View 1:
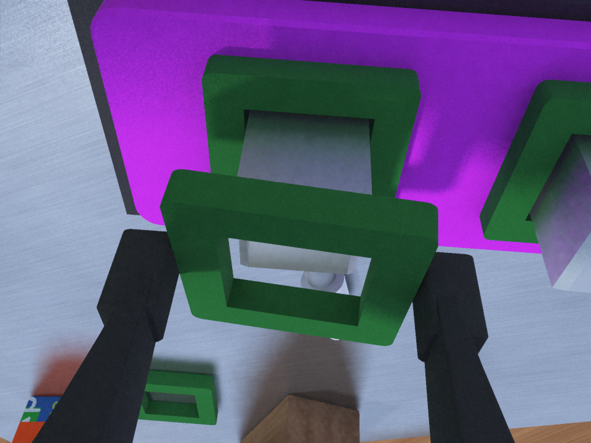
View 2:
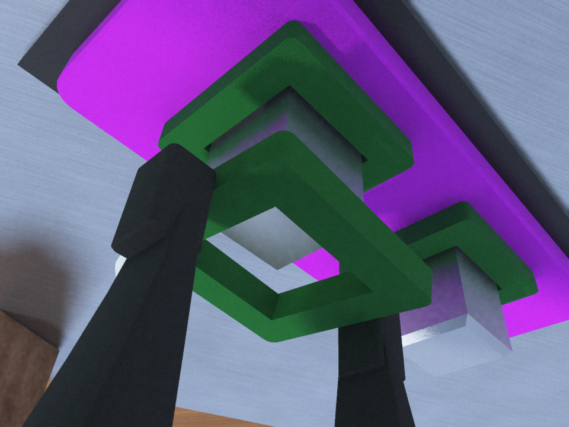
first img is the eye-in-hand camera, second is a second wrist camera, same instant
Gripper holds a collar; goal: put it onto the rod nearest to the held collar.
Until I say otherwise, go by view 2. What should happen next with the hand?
Swing the collar's rear end 8 degrees right and 2 degrees to the near side, pivoting on its leading end. Then guide it straight on.
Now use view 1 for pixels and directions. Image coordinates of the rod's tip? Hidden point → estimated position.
[299, 239]
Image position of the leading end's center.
[298, 254]
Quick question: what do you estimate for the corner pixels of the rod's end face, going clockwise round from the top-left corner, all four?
[245, 198], [360, 207], [347, 274], [248, 266]
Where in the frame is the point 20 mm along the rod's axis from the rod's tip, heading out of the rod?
[293, 325]
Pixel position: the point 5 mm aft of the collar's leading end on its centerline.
[295, 276]
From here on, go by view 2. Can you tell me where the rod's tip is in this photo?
[279, 228]
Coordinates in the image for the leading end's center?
[280, 243]
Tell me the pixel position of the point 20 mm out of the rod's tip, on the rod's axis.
[271, 311]
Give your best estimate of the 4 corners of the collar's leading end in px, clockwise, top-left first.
[133, 215], [286, 124], [437, 273], [276, 318]
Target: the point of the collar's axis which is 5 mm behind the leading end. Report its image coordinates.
[275, 263]
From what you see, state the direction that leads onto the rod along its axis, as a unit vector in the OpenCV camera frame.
[0.06, -0.75, 0.66]
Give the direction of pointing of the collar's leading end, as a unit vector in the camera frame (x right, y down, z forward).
[0.20, -0.75, 0.63]
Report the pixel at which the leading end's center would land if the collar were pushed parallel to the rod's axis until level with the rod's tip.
[282, 226]
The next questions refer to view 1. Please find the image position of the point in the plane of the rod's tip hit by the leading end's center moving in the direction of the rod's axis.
[300, 236]
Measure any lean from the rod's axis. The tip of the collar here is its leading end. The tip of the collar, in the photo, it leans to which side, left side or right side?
right
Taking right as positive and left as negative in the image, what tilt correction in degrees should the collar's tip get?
-5°
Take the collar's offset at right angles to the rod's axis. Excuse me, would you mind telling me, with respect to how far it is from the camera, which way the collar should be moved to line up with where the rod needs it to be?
Farther from the camera
